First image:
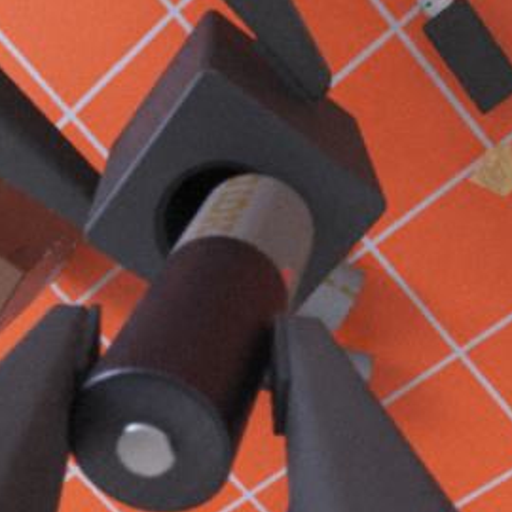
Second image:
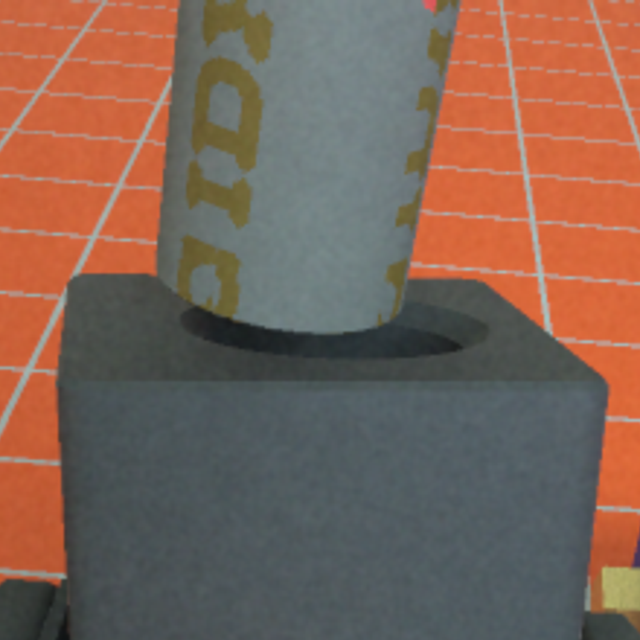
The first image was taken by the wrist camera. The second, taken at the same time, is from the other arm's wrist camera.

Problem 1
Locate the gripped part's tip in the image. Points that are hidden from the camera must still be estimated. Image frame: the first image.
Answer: [256, 229]
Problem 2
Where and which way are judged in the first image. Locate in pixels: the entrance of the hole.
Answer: [222, 227]
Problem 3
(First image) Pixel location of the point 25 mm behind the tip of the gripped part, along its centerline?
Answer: [227, 287]
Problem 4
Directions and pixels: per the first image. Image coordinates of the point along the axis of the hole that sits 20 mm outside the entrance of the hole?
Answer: [222, 276]
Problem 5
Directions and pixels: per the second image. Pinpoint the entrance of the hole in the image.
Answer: [334, 323]
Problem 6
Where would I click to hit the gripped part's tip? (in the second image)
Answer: [279, 285]
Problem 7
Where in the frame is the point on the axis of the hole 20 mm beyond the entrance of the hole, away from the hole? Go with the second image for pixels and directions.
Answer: [342, 60]
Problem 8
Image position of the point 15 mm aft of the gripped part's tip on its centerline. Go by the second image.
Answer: [305, 101]
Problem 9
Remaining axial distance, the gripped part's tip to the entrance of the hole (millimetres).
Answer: 2 mm
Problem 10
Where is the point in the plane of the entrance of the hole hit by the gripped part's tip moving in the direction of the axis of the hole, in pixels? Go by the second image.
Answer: [279, 311]
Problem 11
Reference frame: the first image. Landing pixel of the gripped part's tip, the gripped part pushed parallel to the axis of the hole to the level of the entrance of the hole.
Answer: [256, 224]
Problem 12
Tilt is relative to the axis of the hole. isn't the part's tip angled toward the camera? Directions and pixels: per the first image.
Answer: no
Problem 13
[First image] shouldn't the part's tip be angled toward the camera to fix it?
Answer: yes
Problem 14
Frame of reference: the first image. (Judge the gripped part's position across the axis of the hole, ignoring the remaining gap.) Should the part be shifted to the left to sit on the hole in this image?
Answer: Yes
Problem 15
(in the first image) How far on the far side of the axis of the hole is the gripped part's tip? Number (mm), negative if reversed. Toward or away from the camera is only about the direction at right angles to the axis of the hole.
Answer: 0
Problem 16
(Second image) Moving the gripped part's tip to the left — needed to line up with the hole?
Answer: no
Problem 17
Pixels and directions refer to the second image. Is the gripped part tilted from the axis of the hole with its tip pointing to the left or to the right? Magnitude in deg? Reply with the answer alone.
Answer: 7° left
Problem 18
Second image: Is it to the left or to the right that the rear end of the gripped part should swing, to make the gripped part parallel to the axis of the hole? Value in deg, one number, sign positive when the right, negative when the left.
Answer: -7
